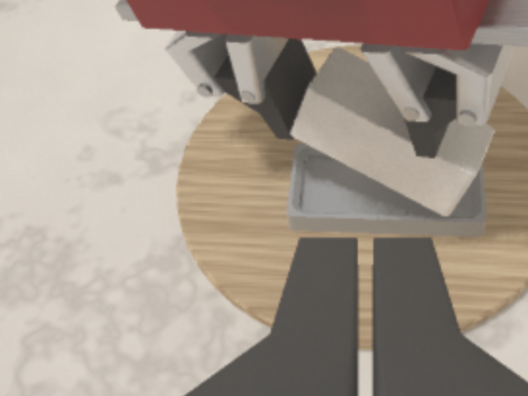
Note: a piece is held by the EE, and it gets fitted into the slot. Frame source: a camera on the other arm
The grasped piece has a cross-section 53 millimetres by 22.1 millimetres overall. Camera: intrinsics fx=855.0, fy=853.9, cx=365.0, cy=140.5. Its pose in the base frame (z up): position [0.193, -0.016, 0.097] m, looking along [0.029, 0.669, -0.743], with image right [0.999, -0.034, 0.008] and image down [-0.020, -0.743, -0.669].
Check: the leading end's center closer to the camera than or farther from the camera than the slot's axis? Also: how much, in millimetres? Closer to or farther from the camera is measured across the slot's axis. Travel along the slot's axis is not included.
Farther, 0.8 mm
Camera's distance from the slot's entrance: 26.8 cm
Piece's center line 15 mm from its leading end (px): [397, 121]
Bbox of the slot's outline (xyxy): [298, 151, 475, 213]
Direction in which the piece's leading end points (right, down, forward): [-0.31, 0.63, 0.72]
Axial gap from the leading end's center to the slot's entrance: 12.2 mm
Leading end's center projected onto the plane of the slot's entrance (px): [379, 179]
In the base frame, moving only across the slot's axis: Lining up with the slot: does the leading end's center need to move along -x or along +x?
+x
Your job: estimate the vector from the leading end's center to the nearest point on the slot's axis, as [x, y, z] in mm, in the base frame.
[2.3, -1.0, 0.0]
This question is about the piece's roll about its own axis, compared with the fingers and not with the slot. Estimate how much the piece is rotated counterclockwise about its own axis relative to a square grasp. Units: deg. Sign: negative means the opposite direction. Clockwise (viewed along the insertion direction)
4
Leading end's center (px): [380, 153]
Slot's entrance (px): [387, 181]
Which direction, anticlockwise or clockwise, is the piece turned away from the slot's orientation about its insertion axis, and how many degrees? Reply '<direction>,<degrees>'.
clockwise,19
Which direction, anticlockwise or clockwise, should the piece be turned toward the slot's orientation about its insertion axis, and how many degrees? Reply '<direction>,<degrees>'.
anticlockwise,19
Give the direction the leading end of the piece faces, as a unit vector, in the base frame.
[-0.30, 0.02, -0.95]
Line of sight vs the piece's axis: 44°
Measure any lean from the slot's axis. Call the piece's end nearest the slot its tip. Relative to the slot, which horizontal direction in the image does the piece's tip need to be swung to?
Right
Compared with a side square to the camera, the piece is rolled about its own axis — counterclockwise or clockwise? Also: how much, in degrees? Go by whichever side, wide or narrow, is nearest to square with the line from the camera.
Clockwise, 1°
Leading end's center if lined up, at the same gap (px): [388, 155]
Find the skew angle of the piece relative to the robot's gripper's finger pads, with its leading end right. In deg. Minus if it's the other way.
-31
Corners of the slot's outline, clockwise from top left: [304, 151], [472, 156], [475, 213], [298, 207]
